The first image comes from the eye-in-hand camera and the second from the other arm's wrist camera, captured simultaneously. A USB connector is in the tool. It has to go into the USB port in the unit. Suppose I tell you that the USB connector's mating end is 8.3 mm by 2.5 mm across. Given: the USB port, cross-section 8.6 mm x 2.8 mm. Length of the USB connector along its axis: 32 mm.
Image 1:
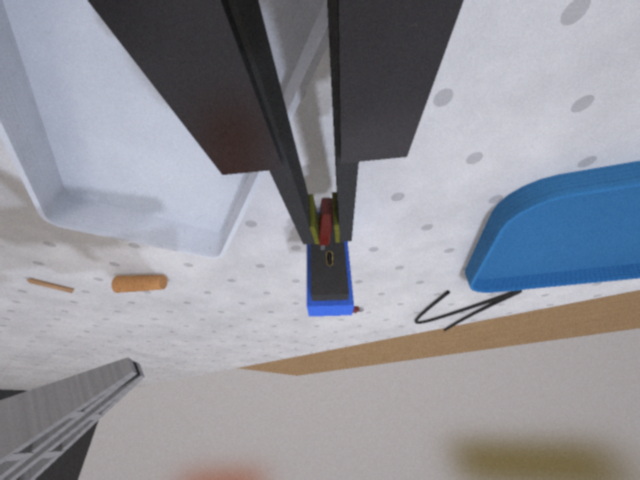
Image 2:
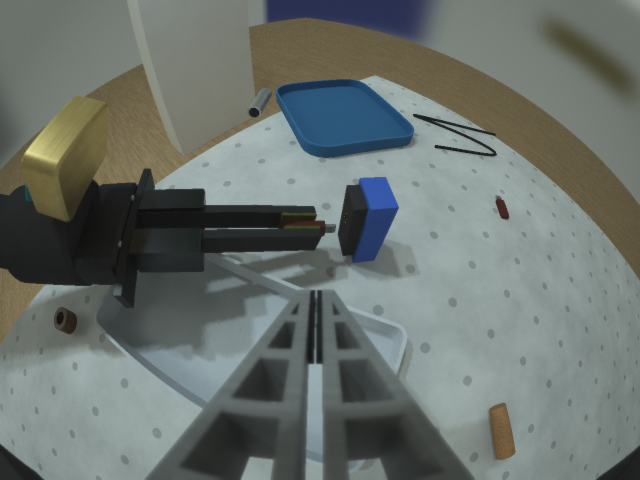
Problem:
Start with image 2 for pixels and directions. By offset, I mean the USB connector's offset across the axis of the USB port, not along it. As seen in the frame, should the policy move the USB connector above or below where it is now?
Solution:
Above
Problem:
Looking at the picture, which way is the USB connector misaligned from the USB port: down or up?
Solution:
Down
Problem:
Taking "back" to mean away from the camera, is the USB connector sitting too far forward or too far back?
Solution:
too far back
